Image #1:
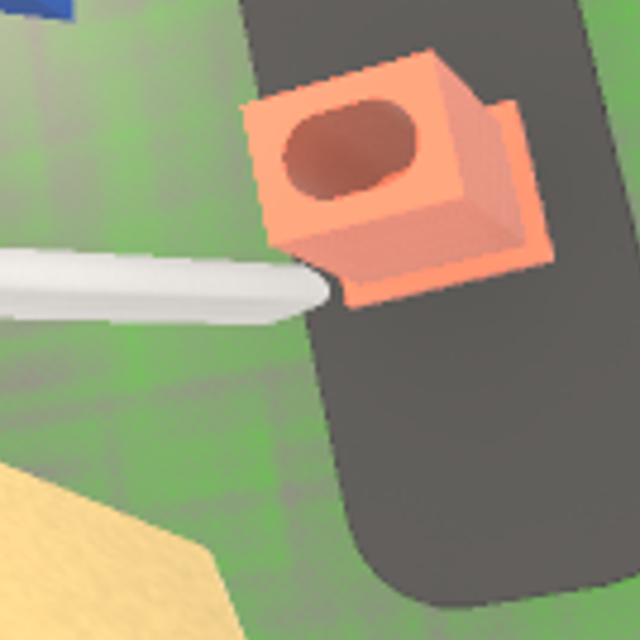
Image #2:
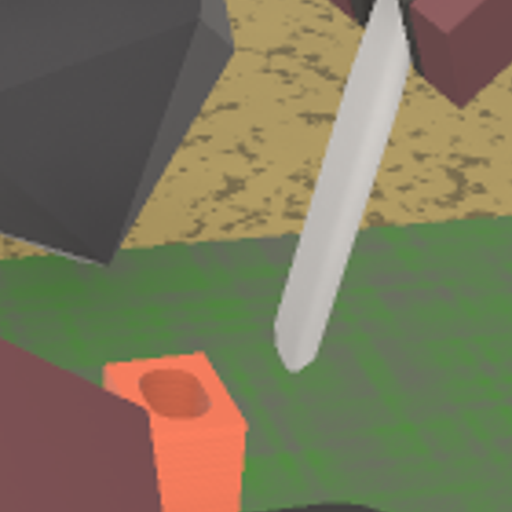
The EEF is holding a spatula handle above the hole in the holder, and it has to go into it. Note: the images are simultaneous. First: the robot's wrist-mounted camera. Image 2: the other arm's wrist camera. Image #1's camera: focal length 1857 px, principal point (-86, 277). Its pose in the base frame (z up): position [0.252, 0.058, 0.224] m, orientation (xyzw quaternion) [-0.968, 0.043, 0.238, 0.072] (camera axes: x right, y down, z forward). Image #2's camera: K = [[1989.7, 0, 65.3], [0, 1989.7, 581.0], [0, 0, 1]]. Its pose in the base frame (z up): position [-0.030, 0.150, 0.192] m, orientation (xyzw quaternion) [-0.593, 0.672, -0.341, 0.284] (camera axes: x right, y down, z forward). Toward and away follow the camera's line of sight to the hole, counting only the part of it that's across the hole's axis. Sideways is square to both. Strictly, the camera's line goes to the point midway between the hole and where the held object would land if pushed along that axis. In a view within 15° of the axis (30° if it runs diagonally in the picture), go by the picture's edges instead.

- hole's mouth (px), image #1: (349, 149)
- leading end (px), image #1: (307, 296)
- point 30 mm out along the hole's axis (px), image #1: (259, 86)
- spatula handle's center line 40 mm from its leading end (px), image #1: (16, 284)
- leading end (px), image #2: (289, 357)
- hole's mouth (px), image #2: (174, 393)
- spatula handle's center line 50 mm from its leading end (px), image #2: (373, 93)
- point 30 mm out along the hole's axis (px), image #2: (186, 202)
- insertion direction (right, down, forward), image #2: [-0.02, 0.80, 0.61]
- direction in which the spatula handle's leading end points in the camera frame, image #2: [-0.11, 0.54, 0.84]
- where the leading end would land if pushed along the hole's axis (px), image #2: (284, 400)
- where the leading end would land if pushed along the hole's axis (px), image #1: (327, 304)
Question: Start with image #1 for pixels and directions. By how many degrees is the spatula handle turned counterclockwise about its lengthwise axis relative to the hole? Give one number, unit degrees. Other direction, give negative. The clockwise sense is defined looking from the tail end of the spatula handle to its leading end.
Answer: 6
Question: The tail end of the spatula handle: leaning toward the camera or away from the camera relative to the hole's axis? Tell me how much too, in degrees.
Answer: away, 16 degrees
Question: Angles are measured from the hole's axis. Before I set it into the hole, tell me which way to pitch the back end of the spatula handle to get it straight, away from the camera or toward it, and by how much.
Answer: Toward the camera by 16°
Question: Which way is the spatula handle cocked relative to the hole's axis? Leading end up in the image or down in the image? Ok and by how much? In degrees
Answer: up, 13 degrees
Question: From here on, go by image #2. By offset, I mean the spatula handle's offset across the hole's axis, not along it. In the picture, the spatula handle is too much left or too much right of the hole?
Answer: Too much right
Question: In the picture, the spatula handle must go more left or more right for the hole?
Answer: More left
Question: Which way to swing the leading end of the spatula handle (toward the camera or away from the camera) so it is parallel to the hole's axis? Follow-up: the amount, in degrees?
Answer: toward, 19 degrees
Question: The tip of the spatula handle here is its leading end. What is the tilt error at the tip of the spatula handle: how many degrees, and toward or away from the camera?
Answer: 19° away from the camera
